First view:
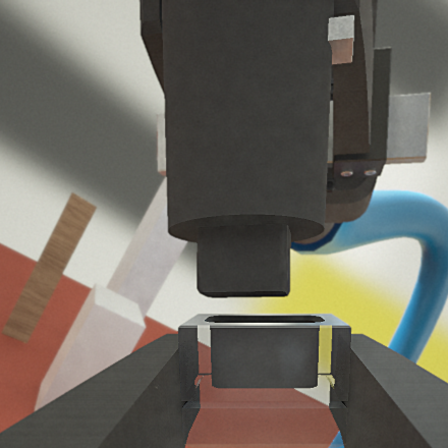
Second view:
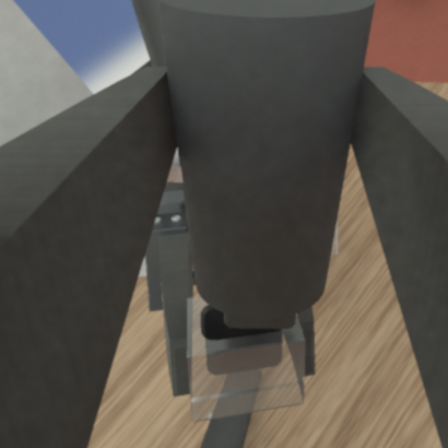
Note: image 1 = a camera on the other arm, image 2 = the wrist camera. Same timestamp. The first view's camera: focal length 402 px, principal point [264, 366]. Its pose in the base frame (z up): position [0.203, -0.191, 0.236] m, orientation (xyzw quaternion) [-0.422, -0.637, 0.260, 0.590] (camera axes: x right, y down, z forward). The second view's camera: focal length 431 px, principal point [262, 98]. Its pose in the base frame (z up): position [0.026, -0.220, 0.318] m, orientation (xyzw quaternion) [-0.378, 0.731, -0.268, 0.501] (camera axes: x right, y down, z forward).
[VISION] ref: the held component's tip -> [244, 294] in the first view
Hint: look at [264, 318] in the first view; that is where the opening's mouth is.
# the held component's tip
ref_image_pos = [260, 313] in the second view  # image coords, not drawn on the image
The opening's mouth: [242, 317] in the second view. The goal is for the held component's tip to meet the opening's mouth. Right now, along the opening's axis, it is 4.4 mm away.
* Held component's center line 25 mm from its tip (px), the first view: [245, 173]
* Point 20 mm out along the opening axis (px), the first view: [264, 212]
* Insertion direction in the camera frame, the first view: [0.00, 0.97, 0.23]
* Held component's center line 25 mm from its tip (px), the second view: [261, 247]
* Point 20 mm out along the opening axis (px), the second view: [241, 256]
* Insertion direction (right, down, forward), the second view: [0.01, 0.96, 0.29]
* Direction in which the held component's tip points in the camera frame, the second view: [-0.01, 0.88, 0.48]
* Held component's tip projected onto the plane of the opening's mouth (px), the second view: [260, 327]
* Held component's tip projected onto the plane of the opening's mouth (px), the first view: [244, 316]
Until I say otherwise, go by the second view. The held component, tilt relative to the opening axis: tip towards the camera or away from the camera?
Away
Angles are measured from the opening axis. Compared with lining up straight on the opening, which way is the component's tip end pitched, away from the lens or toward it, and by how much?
Away from the lens, 12°
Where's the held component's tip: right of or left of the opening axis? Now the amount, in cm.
0.47 cm right
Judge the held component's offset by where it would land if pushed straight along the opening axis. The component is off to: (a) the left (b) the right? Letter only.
b
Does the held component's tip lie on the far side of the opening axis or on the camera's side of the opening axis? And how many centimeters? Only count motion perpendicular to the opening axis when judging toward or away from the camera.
0.37 cm to the camera's side
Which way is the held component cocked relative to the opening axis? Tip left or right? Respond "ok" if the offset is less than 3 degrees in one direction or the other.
ok
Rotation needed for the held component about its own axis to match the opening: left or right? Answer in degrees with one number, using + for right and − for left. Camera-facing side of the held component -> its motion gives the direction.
9
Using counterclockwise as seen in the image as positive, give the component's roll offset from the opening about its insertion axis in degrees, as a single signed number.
-9
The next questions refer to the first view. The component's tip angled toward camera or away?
toward
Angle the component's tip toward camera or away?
away
